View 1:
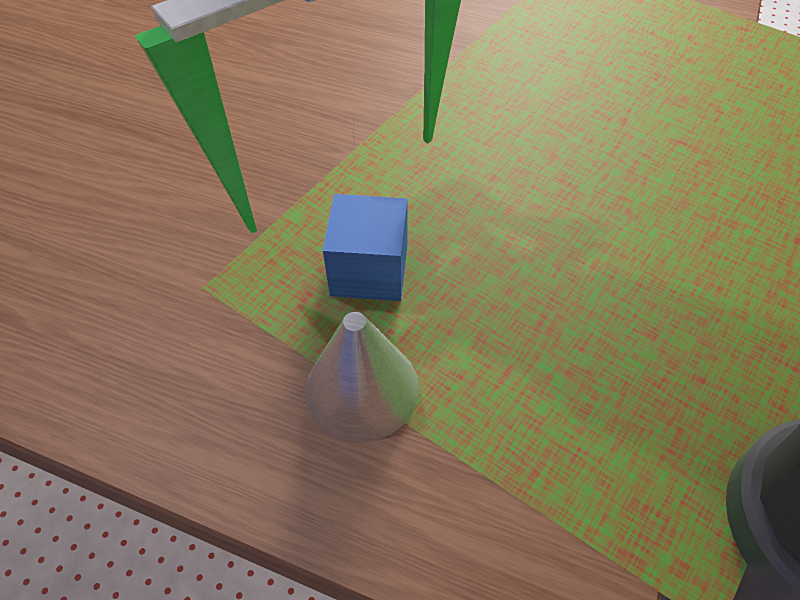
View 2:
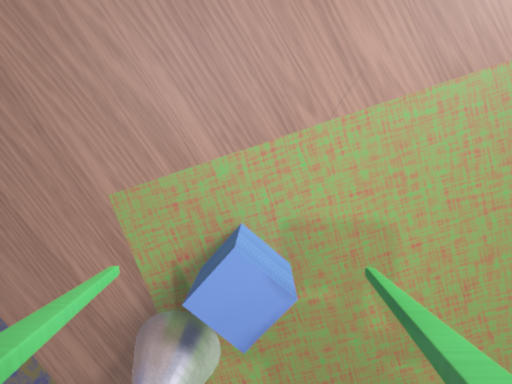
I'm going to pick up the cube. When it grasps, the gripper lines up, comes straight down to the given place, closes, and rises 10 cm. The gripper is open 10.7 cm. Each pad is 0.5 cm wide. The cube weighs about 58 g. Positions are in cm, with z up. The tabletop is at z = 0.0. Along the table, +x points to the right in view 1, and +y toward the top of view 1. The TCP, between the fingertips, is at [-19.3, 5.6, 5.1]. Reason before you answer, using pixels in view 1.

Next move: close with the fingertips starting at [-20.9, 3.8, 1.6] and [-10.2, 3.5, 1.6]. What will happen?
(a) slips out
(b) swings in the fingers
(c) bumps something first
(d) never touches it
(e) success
Open fingertips: [319, 252] and [511, 254]
Their height above the table: 1.6 cm
Way in: clear.
The fingers overlap it by 2.5 cm from their tips.
Width at the pads: 3.9 cm
Once gripped, the pads press on it head-on.
Weight: about 58 g
Center of mass: [368, 248], 0.0 cm horizontally from the middle of where it's gripped
The pads can hold that.
Answer: e
